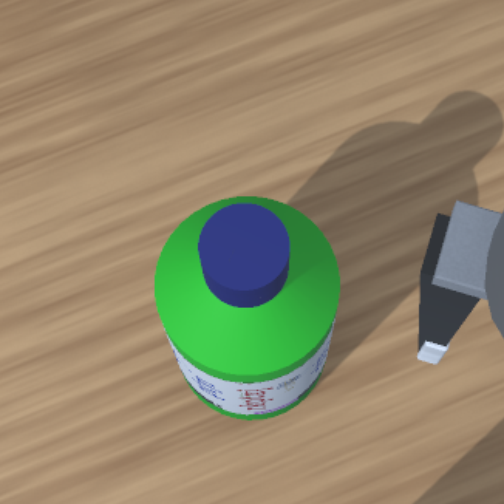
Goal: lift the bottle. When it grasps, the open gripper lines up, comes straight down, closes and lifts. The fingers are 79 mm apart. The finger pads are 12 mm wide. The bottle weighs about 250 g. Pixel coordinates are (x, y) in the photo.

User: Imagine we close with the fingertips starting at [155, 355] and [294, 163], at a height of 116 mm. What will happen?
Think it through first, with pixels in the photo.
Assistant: Way in: clear.
The fingers overlap it by 22 mm from their tips.
Width at the pads: 27 mm
Once gripped, the pads press on it about 5° from head-on.
Weight: about 250 g
Center of mass: [249, 313], 7 mm horizontally from the middle of where it's gripped
The pads can hold that.
Answer: It's held firmly, and lifts cleanly.
